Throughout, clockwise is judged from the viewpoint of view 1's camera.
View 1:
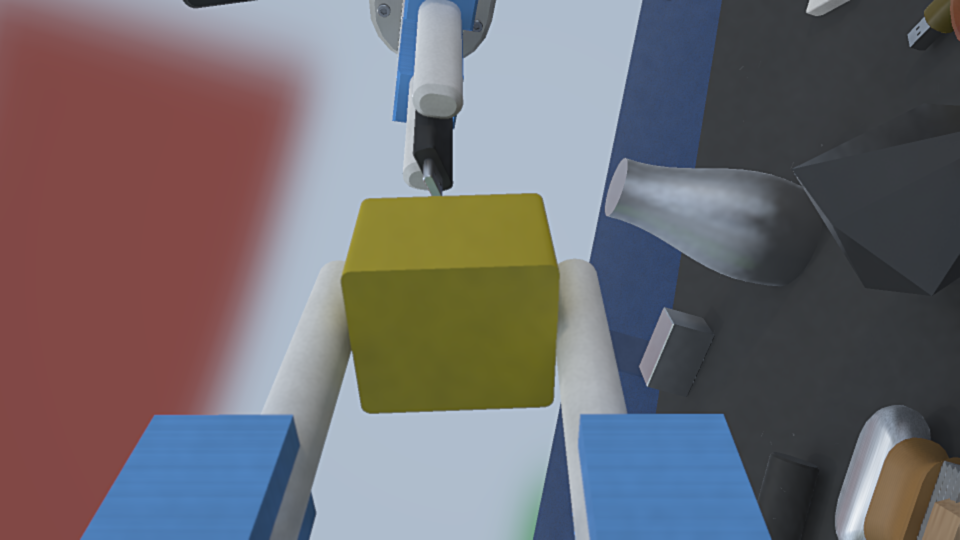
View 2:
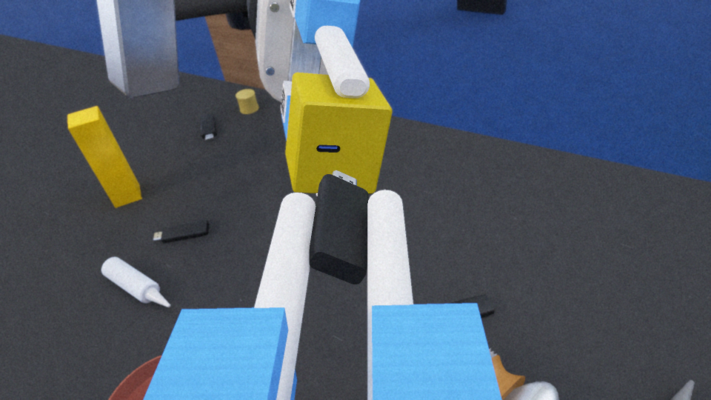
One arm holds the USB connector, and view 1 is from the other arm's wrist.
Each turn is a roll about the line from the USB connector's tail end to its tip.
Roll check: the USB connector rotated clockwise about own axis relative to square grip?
no
